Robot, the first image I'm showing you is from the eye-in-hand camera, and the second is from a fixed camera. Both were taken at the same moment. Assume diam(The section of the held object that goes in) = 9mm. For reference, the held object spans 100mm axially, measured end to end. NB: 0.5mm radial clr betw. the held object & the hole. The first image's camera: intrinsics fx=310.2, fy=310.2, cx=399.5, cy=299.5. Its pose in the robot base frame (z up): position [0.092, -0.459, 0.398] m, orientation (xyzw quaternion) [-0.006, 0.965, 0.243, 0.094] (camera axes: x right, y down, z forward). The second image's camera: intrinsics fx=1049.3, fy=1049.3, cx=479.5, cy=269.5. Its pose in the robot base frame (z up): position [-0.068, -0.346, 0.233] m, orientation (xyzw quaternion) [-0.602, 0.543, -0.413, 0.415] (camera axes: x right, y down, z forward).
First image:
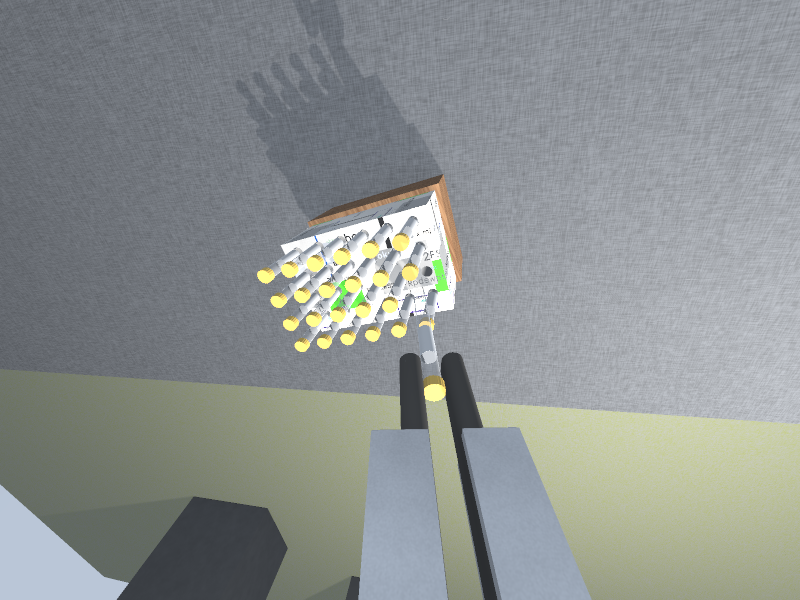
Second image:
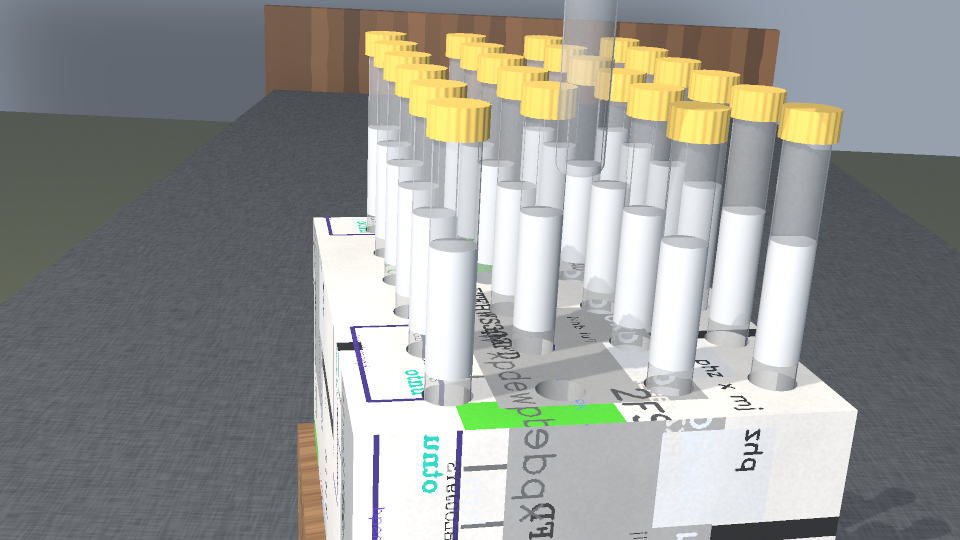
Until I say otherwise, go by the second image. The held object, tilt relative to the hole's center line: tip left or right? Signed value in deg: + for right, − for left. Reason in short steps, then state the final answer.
Tip at (579, 168)
20 mm back along its center line: (587, 62)
If it were straight, that would be at (588, 57)
The difference has a component of 0.7 px left
At about 5.75 px/mm, that's 0.7 / 5.75 = 0.1 mm
Its tail end leans asin(0.1 / 20) = 0° that way
So: 0
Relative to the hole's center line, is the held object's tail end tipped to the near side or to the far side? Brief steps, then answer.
If it were straight, the held object would be seen about 78° from end-on
It's seen about 66° from end-on
Its tail end leans 78 - 66 = 12° to the near side, so its tip points to the far side
So: Near side
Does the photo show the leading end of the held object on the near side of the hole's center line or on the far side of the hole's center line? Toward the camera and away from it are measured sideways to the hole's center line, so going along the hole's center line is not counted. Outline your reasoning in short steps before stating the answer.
The second image: tip at (579, 168), hole at (560, 390)
The first image: tip at (419, 293), hole at (426, 271)
Let g be the gap along the axis, d the offset away from the second image's camera, and s the offset to the right in the second image
s ≈ 0.3 mm
In the second image it looks 40.4 mm out along the axis: 0.91 g + 0.42 d = 40.4
In the first image it looks -1.0 mm across the axis (right is positive): -0.98 d - 0.21 s = -1.0
Solving: g = 44.0 mm, d = 1.0 mm
So: Far side
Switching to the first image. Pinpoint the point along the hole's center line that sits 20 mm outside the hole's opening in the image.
(424, 280)
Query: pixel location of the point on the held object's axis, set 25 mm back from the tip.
(421, 310)
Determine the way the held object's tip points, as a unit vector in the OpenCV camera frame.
[-0.02, -0.48, 0.88]
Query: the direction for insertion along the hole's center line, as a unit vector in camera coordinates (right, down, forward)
[0.19, -0.47, 0.86]
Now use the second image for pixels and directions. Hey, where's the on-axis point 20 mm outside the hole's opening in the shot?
(568, 293)
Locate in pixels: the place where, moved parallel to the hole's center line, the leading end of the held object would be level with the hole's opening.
(562, 388)
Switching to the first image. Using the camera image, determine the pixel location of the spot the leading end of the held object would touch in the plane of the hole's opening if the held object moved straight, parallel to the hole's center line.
(425, 271)
